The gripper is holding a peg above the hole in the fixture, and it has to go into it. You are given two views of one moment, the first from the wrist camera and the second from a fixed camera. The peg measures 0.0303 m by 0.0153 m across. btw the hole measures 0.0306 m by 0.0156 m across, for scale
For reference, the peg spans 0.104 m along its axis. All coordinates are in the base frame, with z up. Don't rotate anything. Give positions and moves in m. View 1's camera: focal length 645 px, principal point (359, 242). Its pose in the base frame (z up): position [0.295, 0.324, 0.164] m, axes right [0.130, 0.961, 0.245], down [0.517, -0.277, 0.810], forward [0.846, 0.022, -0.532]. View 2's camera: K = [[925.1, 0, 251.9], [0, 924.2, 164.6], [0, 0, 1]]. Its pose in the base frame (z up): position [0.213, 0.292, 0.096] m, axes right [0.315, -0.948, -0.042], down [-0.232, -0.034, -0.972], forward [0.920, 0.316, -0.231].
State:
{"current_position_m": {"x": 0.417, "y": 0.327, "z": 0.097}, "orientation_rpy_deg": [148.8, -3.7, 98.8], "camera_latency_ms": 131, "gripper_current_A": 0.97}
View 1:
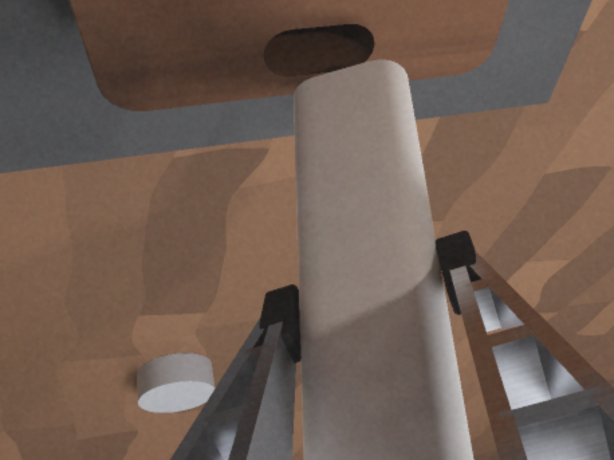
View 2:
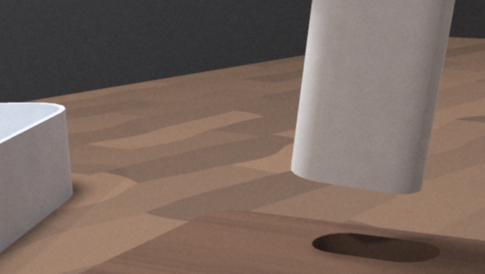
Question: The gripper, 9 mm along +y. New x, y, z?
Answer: {"x": 0.417, "y": 0.336, "z": 0.097}
